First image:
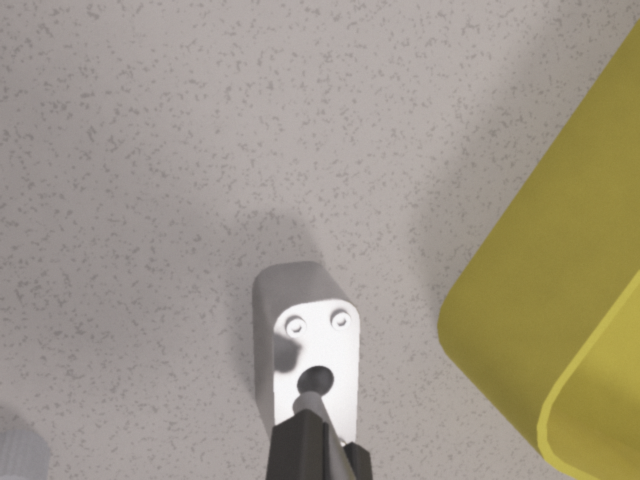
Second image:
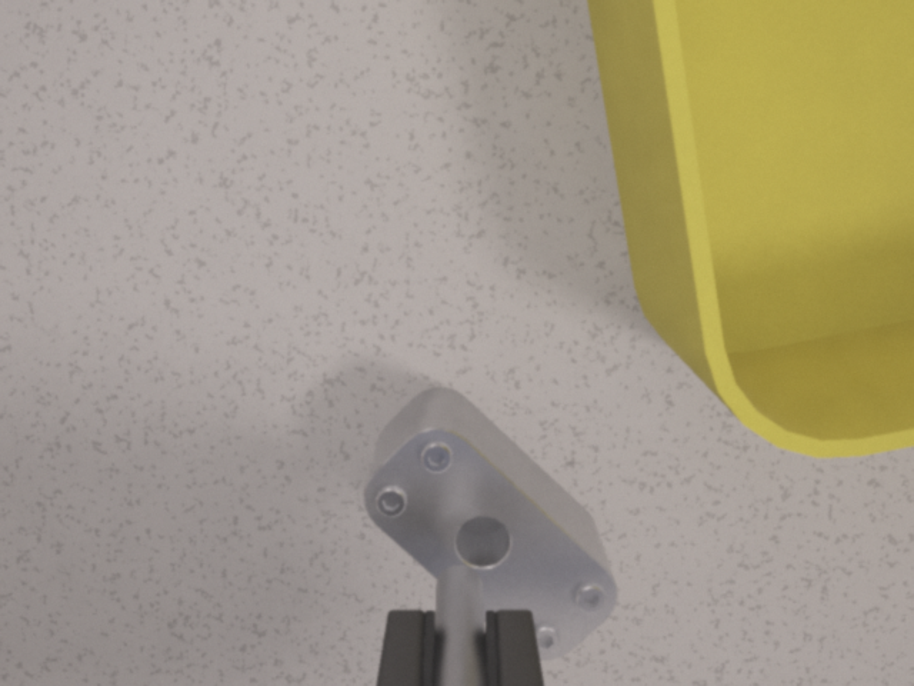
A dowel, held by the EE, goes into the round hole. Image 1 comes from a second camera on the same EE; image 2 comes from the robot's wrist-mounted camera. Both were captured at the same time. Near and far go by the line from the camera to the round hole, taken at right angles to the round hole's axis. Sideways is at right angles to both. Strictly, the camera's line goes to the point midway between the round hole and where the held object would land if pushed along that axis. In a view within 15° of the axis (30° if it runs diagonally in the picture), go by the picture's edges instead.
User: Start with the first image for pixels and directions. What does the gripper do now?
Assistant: Tilt the dowel's rear end 3° right, pivoting on its tip. Move the dowel 0.41 cm right and 0.27 cm away from the camera. Then slide it straight in.
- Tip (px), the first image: (307, 404)
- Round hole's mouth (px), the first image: (315, 382)
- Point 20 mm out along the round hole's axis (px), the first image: (342, 433)
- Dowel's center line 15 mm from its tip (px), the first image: (324, 450)
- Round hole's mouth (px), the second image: (482, 542)
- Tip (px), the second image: (458, 585)
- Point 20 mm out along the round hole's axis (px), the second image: (486, 603)
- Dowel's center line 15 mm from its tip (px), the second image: (459, 643)
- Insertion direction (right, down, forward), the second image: [0.00, -0.23, 0.97]
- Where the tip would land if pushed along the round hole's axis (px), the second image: (459, 557)
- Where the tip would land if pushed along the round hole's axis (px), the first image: (296, 382)
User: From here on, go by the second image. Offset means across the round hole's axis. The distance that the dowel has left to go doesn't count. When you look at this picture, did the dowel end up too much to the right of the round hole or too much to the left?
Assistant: left
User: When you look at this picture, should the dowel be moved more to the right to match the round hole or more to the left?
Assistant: right
